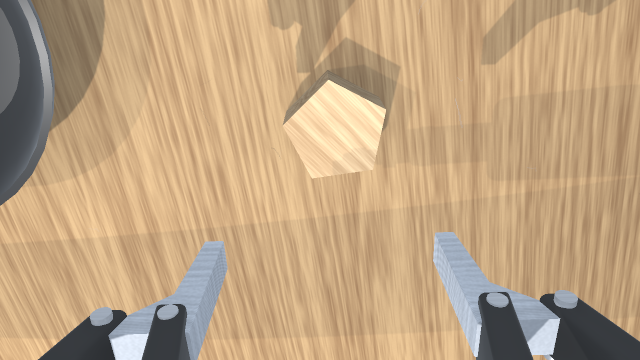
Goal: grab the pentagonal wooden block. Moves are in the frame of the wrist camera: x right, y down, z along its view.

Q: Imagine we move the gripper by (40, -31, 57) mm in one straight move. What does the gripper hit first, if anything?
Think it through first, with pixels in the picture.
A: Path of the gripper's tip: (329, 251) to (419, 157)
Height above the table: 83 mm to 18 mm
After 70 mm, a finger hits the pentagonal wooden block at (338, 155).
Answer: The pentagonal wooden block

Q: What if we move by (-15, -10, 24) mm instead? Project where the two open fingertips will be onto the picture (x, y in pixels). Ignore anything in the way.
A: (196, 215) and (373, 208)

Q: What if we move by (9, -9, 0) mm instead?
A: (256, 226) and (464, 218)
